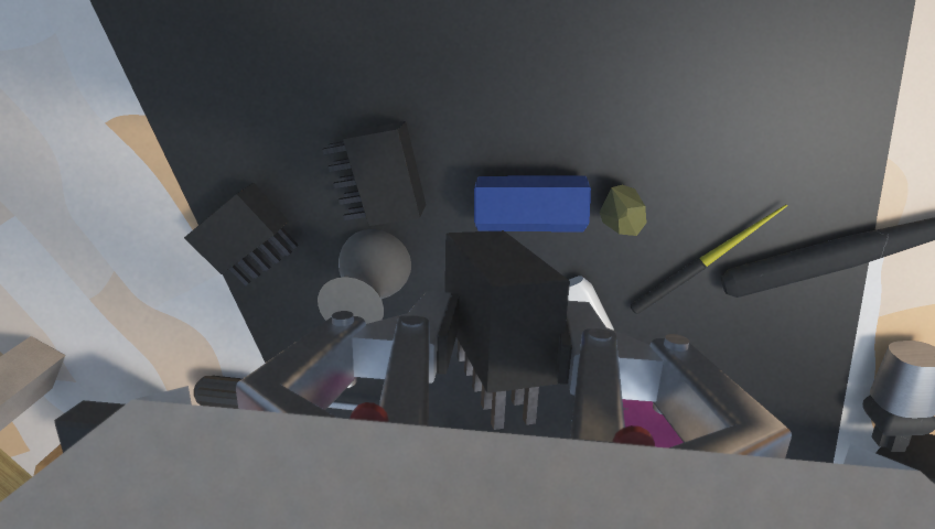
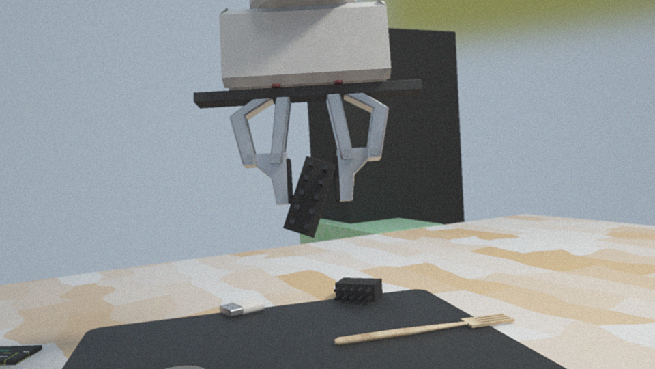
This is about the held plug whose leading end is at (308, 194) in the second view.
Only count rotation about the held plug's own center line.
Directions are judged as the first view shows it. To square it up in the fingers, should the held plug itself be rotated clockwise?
yes
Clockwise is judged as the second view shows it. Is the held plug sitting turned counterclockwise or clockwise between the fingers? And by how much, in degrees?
clockwise, 21°
